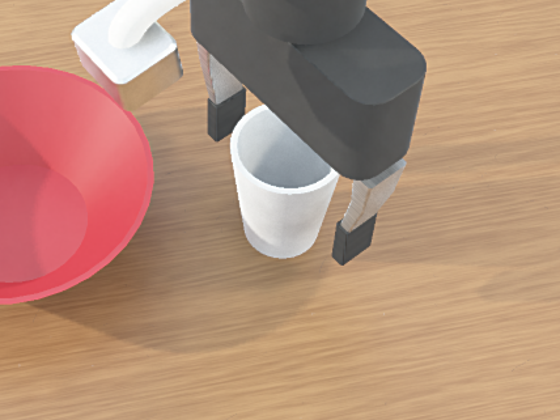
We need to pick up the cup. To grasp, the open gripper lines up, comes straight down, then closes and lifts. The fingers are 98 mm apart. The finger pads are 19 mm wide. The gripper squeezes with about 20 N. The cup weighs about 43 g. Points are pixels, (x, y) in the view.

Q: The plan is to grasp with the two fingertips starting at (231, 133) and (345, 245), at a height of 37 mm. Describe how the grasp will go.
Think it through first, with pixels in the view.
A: Way in: clear.
The fingers overlap it by 41 mm from their tips.
Width at the pads: 58 mm
Once gripped, the pads press on it about 5° from head-on.
Weight: about 43 g
Center of mass: (284, 189), 2 mm horizontally from the middle of where it's gripped
The pads can hold that.
Answer: It's held firmly, and lifts cleanly.
